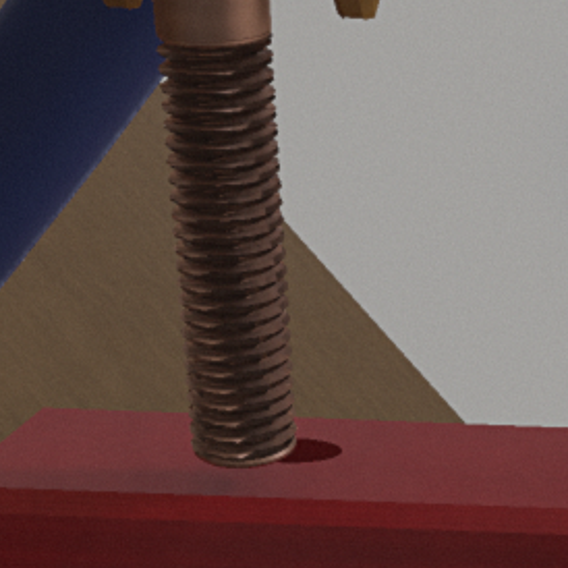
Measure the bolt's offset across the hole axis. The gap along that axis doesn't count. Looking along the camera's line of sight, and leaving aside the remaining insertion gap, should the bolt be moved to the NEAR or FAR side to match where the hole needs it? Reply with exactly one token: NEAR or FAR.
FAR

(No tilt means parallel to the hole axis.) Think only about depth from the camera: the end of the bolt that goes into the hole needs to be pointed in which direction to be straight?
Toward the camera

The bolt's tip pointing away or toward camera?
away

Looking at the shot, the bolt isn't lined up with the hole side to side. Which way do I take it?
Right

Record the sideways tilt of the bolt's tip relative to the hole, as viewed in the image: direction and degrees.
Right, 3.6°

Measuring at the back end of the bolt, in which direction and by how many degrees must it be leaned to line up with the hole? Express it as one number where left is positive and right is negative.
-3.6°

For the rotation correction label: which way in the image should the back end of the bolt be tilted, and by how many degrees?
Right, 3.6°
